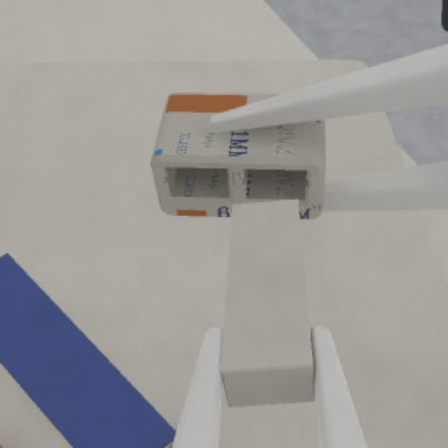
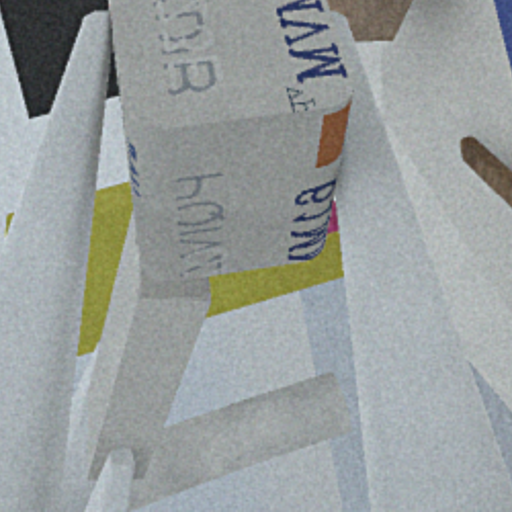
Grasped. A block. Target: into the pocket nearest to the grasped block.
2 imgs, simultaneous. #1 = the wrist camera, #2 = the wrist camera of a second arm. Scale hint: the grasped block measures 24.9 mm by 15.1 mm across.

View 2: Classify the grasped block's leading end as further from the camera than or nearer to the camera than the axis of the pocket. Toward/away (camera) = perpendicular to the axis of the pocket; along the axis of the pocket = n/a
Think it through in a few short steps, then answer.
View 2: tip at [172, 247], pocket at [203, 183]
View 1: tip at [267, 218], pocket at [275, 187]
Let g be the gap along the axis, d the offset away from view 2's camera, and s the offset to the right in view 2
s ≈ -6.7 mm
In view 2 it looks 13.4 mm out along the axis: 0.56 g - 0.83 d - 0.03 s = 13.4
In view 1 it looks 11.9 mm out along the axis: 0.66 g + 0.13 d + 0.74 s = 11.9
Solving: g = 25.3 mm, d = 1.2 mm
So: further
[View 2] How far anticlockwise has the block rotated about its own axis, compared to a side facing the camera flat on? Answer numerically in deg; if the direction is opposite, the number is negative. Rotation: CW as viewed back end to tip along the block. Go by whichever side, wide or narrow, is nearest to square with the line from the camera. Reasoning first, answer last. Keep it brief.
Across its tip, its midline runs from [139, 245] to [204, 248]
Square to the camera, that would run from [140, 237] to [203, 256]
So it's rolled about 17° clockwise
So: -17
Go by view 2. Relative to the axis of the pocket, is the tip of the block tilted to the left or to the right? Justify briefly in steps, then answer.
Tip at [172, 247]
50 mm back along its center line: [135, 365]
If it were straight, that would be at [177, 348]
The difference has a component of 41.3 px to the left
At about 3.98 px/mm, that's 41.3 / 3.98 = 10.4 mm
Its back end leans asin(10.4 / 50) = 12° that way, so its tip points to the right
So: right
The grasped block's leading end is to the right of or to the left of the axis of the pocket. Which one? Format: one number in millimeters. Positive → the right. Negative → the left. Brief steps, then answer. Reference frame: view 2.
Tip at [172, 247], pocket at [203, 183]
Gap along the axis ≈ 25.3 mm
Pushed straight in, it lands at [168, 179]
Its miss has a component of 34.7 px to the left
Scale that way ≈ 5.2 px/mm
Offset = 34.7 / 5.2 = 6.7 mm
So: -6.7
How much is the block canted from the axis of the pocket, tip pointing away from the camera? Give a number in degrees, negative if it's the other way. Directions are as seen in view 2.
5
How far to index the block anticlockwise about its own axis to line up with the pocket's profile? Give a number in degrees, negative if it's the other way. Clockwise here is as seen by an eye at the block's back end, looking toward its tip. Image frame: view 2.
-5
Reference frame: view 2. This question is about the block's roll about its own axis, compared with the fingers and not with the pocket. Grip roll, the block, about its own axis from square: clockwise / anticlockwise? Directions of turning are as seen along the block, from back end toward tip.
anticlockwise
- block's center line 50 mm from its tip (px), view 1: [268, 300]
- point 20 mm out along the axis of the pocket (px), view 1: [272, 221]
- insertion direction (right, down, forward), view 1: [0.05, -0.82, 0.57]
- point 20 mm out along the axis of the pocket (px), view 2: [203, 237]
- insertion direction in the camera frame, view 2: [0.01, -0.70, -0.72]
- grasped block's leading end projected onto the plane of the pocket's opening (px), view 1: [270, 174]
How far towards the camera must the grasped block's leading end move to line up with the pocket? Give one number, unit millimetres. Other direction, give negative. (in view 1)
-6.3
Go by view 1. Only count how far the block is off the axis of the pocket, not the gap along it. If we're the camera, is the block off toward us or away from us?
toward us
